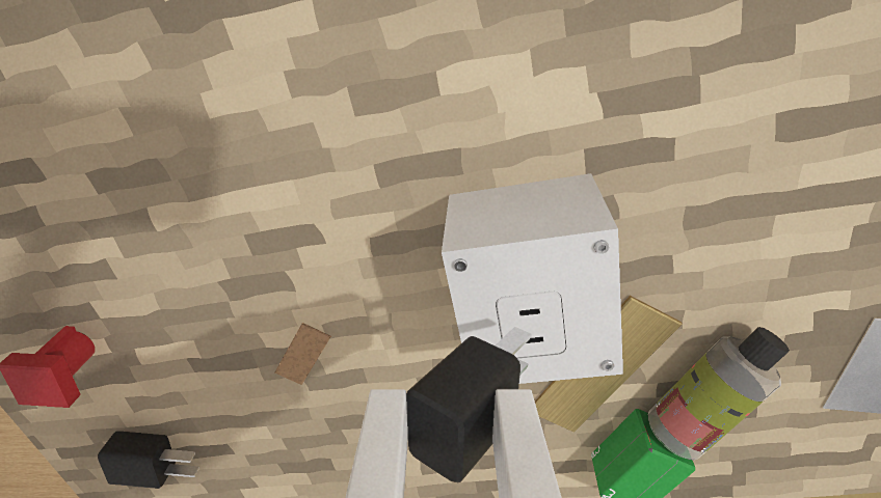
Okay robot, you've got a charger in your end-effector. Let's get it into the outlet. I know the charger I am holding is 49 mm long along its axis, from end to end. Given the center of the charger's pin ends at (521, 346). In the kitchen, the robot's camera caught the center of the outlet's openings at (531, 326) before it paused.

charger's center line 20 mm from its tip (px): (489, 379)
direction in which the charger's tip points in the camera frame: [0.61, -0.39, 0.69]
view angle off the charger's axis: 45.8°
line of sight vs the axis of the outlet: 38.3°
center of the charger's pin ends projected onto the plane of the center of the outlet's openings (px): (519, 322)
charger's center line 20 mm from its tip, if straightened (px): (526, 389)
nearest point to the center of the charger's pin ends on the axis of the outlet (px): (534, 350)
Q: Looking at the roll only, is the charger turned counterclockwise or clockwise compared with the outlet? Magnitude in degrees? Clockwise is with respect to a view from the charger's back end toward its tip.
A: 10.9° clockwise
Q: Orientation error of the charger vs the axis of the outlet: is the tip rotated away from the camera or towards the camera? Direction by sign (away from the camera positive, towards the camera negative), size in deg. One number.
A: 6.9
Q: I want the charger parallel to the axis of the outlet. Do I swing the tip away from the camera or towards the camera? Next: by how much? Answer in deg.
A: 6.9° towards
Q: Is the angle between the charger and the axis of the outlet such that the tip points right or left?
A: right
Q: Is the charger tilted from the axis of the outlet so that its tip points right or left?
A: right
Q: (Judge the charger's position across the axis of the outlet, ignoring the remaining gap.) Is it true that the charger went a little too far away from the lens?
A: No
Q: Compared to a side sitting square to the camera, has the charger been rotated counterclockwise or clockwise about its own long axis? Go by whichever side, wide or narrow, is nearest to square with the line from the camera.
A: counterclockwise
